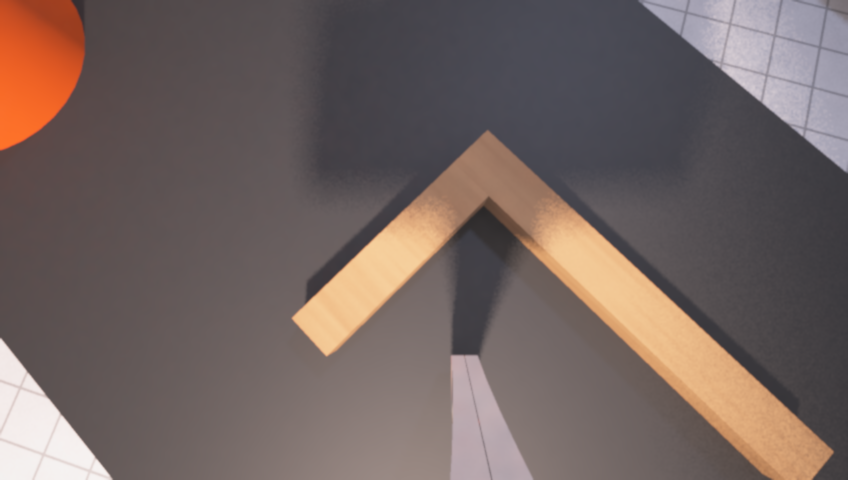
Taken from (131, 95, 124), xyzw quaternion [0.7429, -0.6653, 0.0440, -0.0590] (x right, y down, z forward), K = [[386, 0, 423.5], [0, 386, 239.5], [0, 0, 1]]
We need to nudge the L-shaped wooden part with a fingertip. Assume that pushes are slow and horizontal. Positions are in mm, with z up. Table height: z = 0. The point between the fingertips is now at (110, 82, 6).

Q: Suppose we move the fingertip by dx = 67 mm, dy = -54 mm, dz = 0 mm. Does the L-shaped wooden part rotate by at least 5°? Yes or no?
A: No

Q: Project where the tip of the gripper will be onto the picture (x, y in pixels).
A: (654, 171)
